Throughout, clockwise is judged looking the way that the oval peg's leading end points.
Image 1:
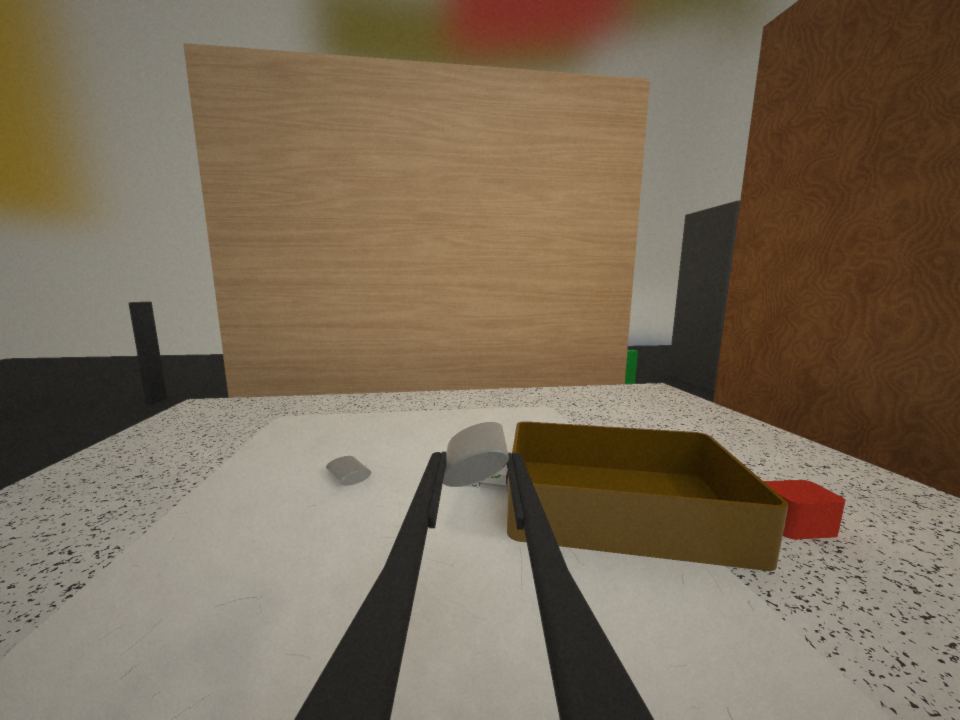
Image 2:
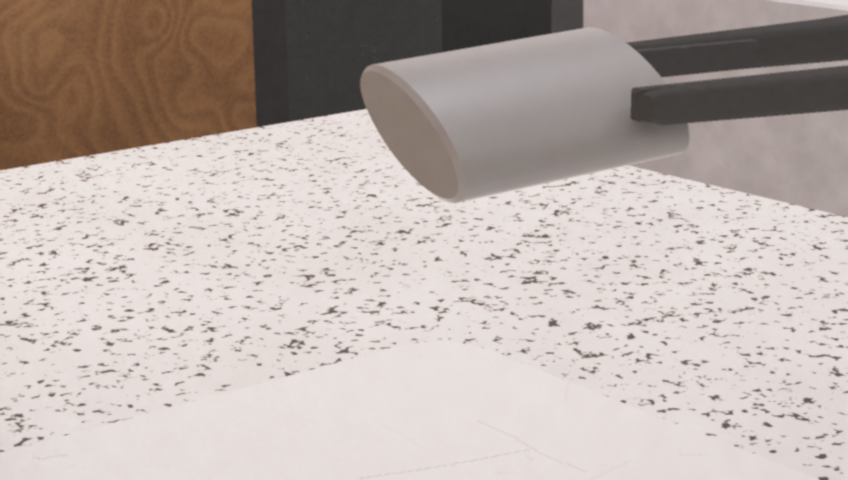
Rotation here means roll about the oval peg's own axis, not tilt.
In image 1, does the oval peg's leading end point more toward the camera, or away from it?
Away

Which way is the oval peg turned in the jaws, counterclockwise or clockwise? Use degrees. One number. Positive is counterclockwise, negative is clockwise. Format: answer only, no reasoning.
23

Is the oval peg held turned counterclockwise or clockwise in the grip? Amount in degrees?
Counterclockwise, 23 degrees
